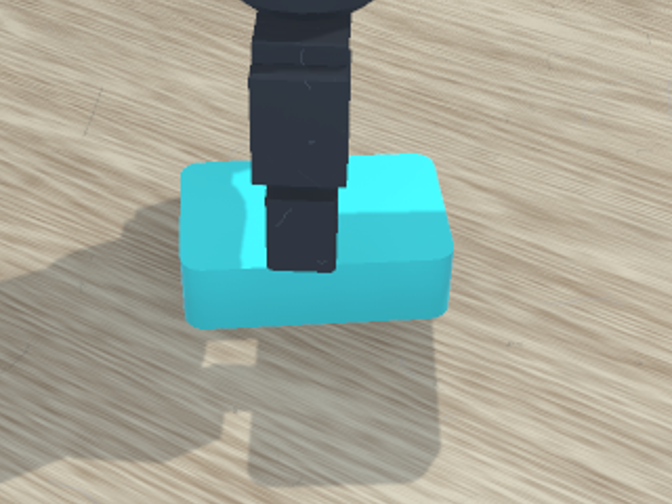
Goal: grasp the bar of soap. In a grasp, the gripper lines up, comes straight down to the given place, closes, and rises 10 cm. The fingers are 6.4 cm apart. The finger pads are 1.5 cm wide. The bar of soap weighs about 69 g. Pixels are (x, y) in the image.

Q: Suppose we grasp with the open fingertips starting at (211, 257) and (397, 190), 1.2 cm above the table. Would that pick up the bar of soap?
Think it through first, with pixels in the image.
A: Way in: a finger hits the bar of soap at (419, 176).
Answer: No
